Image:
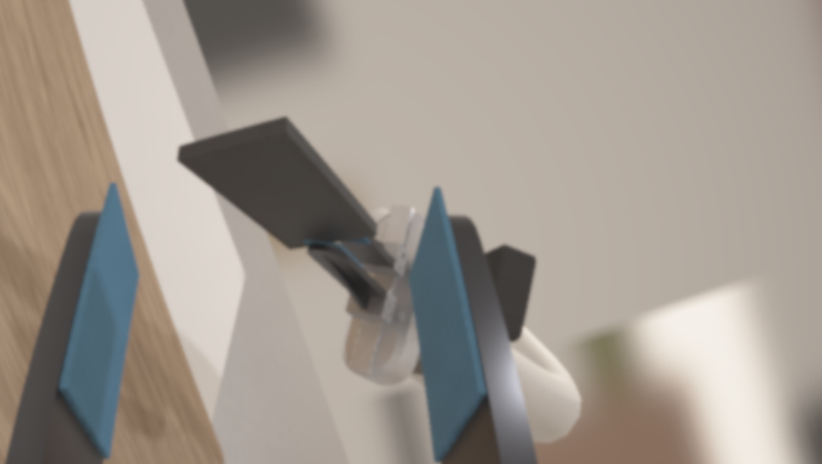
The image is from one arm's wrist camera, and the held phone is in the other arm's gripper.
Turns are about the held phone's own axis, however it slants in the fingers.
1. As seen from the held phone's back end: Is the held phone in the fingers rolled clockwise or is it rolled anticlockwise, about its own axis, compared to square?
Clockwise
